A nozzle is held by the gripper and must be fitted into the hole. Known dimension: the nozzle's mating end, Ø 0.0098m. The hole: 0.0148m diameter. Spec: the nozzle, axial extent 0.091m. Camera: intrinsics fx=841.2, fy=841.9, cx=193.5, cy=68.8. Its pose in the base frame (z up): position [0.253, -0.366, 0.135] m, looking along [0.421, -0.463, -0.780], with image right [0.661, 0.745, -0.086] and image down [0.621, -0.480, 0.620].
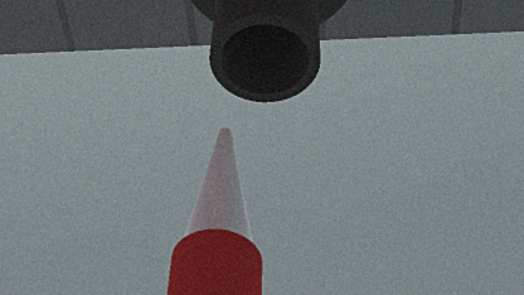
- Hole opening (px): x=264, y=60
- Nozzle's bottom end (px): x=225, y=132
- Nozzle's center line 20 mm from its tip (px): x=219, y=226
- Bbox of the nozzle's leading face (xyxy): [219, 127, 231, 137]
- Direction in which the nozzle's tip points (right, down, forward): [0.07, -0.57, 0.82]
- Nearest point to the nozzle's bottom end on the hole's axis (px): x=262, y=127
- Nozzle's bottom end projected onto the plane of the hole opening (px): x=230, y=66
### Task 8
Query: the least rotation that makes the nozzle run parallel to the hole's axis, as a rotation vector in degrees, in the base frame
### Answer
[3, 2, 0]
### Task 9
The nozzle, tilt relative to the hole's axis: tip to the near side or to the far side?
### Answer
Far side
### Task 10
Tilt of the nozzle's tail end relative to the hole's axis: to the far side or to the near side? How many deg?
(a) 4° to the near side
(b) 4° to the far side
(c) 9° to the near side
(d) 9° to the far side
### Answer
a
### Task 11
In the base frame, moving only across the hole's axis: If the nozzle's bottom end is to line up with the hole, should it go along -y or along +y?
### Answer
+y
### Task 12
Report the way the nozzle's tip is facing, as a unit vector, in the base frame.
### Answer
[0.04, -0.05, -1.00]
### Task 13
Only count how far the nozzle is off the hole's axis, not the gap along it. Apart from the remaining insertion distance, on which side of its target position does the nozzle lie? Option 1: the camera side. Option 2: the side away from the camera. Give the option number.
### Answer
2
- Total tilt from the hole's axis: 4°
